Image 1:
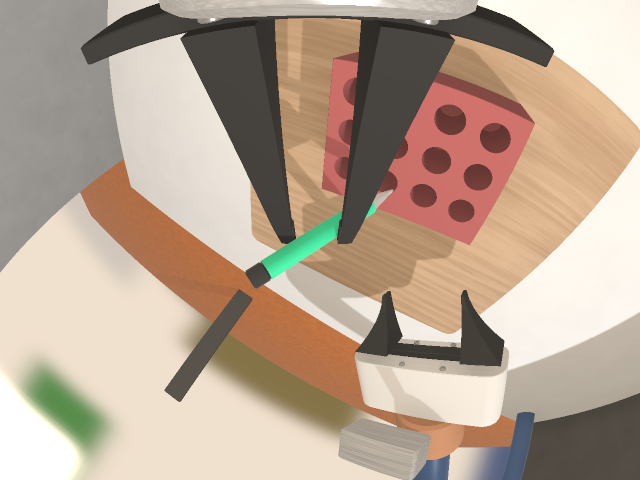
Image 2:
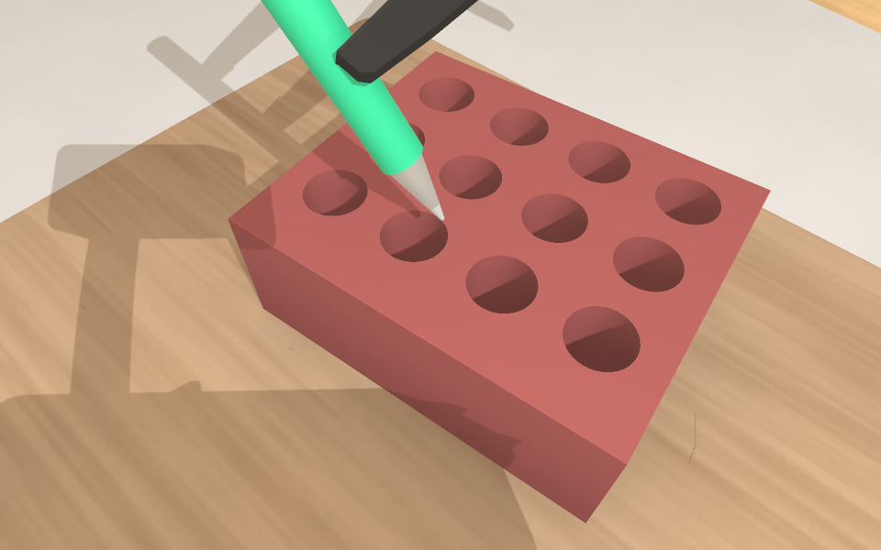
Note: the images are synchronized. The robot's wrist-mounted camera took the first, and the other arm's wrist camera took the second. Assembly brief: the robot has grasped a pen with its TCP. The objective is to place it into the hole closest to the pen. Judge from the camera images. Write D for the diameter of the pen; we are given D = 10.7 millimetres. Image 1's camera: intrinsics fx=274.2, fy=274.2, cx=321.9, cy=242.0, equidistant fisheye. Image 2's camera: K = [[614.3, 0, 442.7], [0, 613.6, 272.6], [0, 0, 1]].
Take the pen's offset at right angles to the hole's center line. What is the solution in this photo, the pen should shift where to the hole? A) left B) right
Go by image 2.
A
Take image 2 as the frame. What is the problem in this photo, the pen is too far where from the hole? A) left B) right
B
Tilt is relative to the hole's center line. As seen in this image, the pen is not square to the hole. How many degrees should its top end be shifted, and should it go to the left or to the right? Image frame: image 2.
28 degrees, to the right
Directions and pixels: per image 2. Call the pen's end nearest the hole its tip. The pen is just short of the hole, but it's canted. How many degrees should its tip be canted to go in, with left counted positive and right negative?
+28°
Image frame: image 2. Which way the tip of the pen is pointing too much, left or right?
It points too much to the right.
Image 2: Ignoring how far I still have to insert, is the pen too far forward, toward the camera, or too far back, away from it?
It's too far forward.
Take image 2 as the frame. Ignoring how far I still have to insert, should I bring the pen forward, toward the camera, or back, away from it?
I should bring it back.
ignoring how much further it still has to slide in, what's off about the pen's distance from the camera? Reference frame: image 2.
it's too close
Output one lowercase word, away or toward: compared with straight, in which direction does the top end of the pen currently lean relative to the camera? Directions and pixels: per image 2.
away
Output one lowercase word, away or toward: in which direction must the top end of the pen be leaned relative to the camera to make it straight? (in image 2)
toward
